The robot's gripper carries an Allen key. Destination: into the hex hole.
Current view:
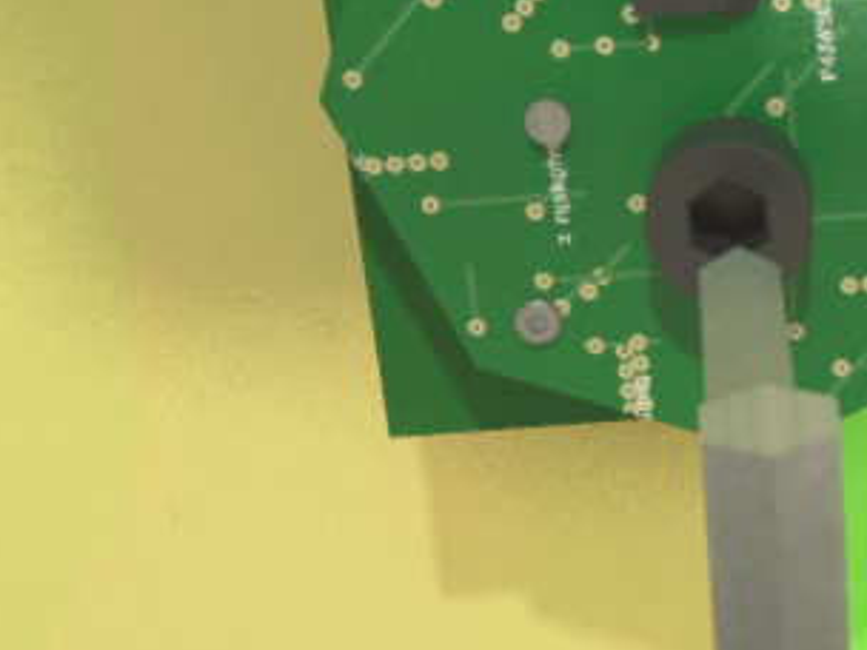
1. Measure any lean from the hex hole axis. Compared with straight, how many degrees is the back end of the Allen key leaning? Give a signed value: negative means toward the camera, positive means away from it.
+5.4°
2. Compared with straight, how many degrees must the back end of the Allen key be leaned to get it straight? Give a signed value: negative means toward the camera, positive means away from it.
-5.4°
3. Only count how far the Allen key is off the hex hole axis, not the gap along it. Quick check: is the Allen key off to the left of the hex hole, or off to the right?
It's off to the right.
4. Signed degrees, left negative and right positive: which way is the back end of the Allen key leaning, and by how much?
+3.8°
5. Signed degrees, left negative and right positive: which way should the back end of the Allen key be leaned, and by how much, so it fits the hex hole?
-3.8°
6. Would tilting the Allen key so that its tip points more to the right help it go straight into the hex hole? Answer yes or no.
yes
